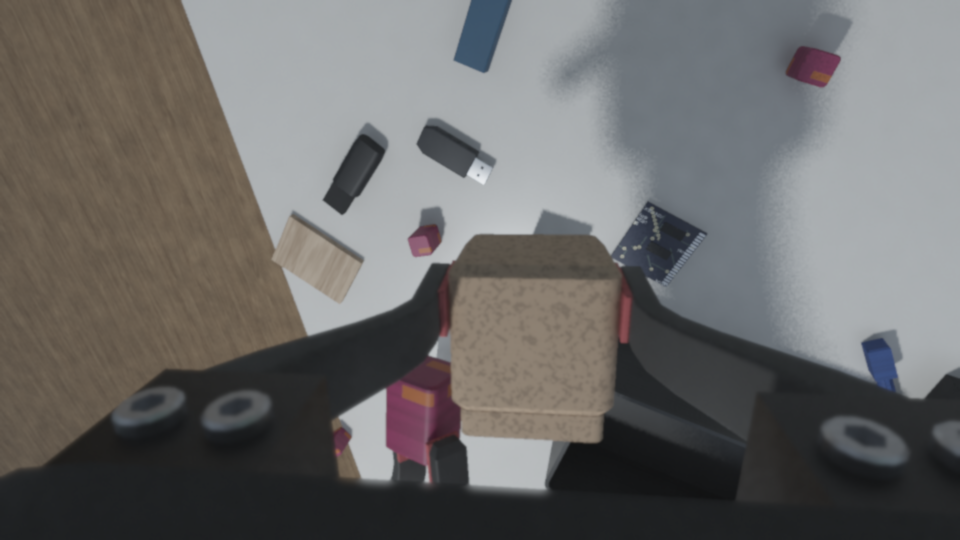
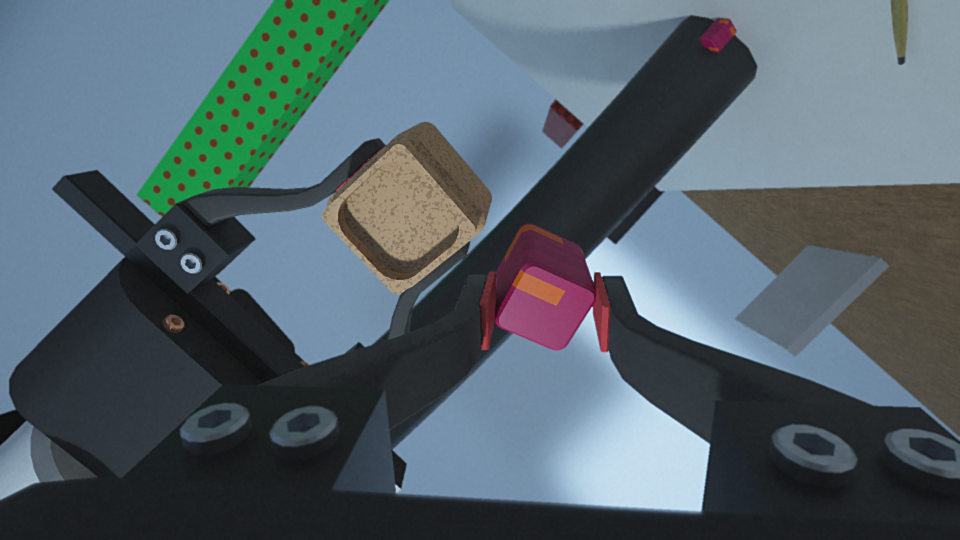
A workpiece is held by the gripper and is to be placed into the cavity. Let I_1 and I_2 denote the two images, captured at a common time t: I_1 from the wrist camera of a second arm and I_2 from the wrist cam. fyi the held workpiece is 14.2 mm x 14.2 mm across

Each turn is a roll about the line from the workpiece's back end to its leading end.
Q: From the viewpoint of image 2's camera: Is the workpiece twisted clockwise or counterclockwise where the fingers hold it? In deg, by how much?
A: Clockwise, 28 deg

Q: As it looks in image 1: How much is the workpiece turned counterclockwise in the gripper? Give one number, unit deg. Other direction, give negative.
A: 28

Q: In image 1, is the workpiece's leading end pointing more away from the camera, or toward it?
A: Toward

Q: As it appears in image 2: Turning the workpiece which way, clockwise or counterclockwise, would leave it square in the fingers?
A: Counterclockwise

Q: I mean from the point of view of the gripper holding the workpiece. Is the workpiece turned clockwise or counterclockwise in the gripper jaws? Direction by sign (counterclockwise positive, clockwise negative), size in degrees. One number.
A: -28
